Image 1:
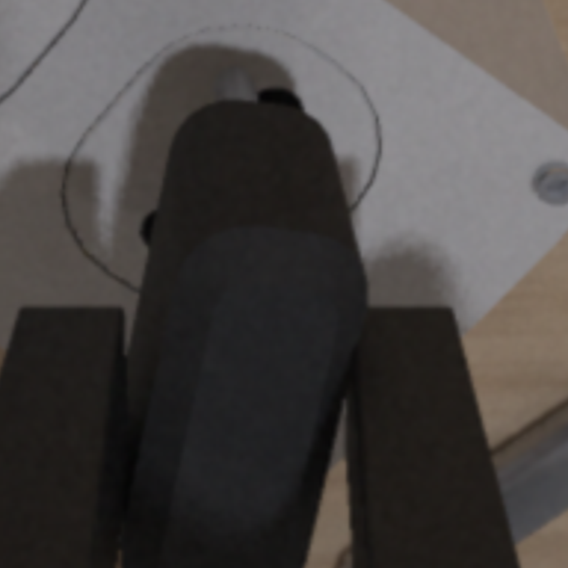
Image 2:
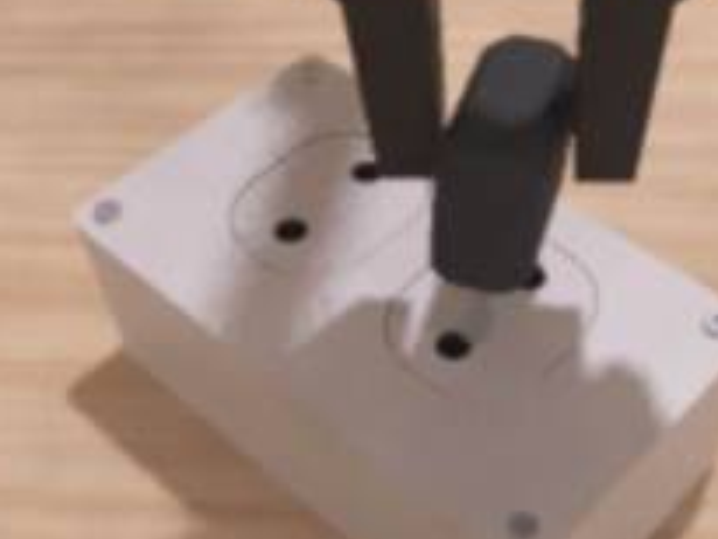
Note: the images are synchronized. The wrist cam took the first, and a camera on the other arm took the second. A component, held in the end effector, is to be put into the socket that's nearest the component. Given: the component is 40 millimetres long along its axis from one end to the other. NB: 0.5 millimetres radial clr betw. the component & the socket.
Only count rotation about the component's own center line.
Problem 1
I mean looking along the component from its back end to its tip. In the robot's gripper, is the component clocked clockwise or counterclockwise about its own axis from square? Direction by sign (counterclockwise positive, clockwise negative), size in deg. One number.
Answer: -12
